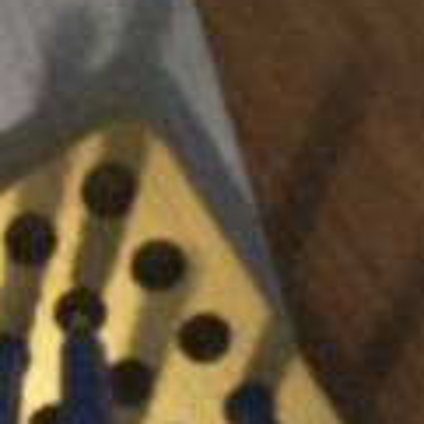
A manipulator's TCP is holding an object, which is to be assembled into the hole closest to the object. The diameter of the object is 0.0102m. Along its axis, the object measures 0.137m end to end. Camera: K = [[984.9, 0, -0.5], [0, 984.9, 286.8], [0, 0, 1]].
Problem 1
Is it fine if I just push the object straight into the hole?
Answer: Yes. It's lined up and straight, so push it straight in.
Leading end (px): [79, 316]
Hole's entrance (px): [80, 313]
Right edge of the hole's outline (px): [108, 311]
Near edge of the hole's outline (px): [78, 286]
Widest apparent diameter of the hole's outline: 57 px
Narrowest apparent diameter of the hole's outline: 53 px
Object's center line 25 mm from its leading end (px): [82, 357]
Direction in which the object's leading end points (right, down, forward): [0.06, -0.30, 0.95]
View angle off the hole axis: 19.0°
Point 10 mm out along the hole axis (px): [81, 328]
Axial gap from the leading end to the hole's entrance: 0.2 mm
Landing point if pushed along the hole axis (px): [79, 316]
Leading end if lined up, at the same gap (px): [80, 313]
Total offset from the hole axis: 0.8 mm
